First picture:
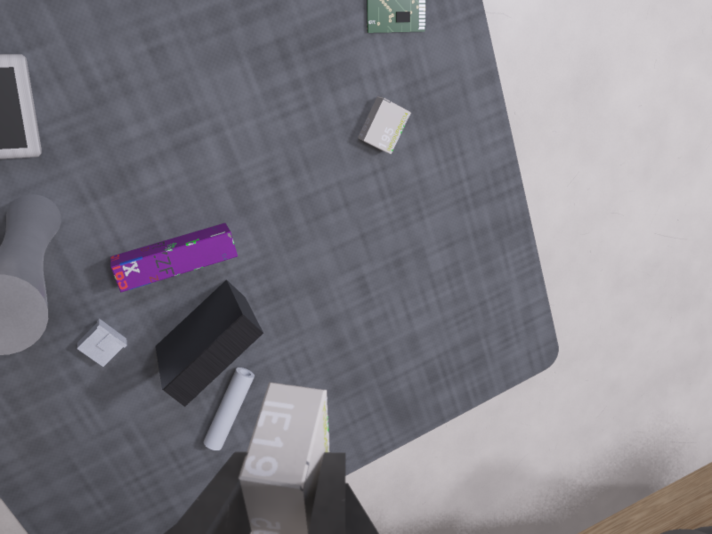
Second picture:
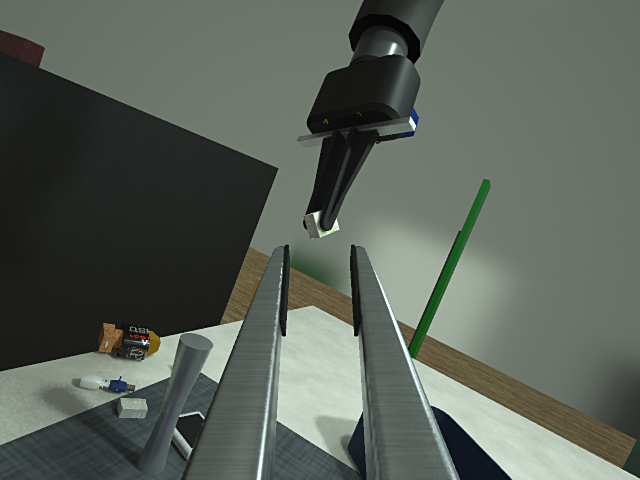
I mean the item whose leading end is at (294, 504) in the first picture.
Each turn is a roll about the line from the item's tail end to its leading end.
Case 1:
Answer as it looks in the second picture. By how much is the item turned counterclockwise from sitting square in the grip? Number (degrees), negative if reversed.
9.2
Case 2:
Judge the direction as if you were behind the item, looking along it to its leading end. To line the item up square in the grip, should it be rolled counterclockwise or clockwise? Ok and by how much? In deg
Counterclockwise, 9.2°
